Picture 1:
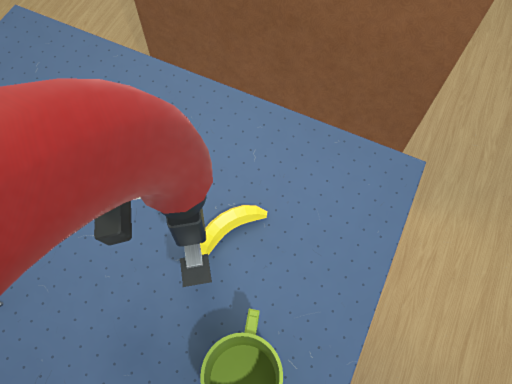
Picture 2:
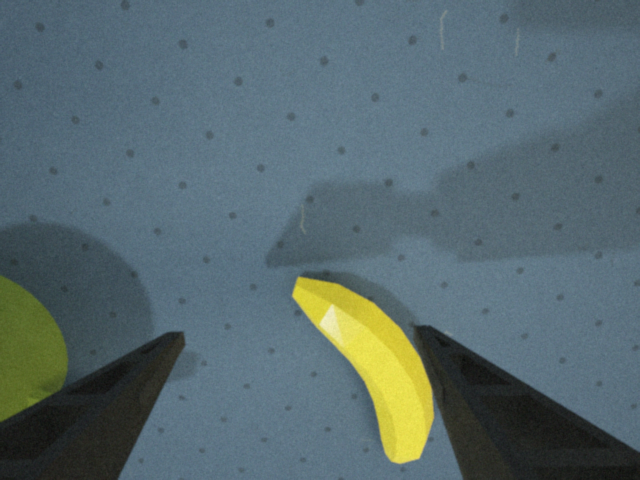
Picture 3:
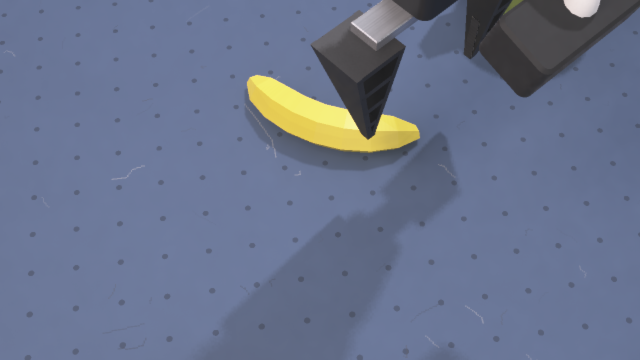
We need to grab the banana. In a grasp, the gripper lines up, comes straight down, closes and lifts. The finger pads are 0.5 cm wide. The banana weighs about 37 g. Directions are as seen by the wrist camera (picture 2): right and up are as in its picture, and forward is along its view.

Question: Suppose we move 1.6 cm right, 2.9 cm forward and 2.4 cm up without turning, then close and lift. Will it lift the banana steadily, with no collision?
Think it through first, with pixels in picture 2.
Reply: Open fingertips: [250, 260] and [435, 254]
Their height above the table: 1.1 cm
Way in: clear.
Between the pads: nothing. They close 1.1 cm to the side of it.
Answer: No.

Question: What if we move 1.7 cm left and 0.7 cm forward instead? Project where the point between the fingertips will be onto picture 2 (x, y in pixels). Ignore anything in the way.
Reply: [250, 330]

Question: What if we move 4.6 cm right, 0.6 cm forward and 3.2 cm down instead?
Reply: [433, 423]
